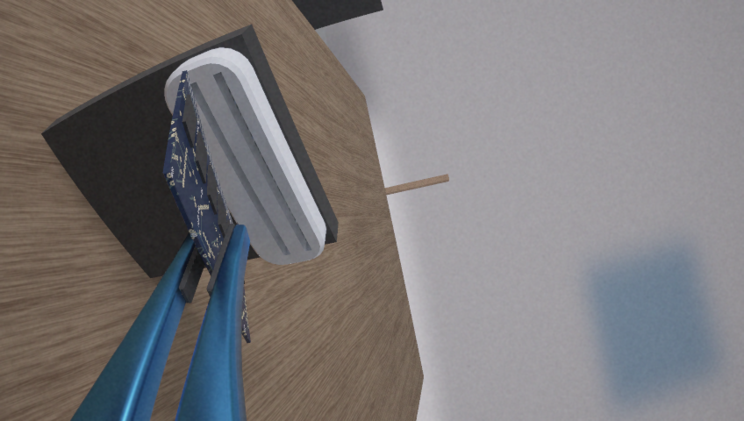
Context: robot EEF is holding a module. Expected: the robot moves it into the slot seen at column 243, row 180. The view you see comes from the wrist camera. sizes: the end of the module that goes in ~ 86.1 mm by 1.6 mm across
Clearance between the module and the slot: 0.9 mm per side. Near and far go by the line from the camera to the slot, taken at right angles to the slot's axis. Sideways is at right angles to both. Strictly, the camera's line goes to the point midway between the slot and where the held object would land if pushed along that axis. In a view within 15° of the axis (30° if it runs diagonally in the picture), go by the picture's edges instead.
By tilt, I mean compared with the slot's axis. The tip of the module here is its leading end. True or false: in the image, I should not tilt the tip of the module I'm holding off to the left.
True
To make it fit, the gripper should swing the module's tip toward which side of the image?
Right
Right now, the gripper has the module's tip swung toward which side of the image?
Left
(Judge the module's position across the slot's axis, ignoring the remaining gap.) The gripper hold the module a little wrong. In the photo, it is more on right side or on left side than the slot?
Left side
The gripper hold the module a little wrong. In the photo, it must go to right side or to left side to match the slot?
Right side
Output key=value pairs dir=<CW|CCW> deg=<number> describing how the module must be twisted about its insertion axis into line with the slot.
dir=CCW deg=16
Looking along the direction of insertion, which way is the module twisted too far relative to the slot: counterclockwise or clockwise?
clockwise
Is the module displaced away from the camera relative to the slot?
No
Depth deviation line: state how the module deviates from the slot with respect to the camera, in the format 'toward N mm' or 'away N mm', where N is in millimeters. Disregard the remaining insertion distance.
toward 3 mm
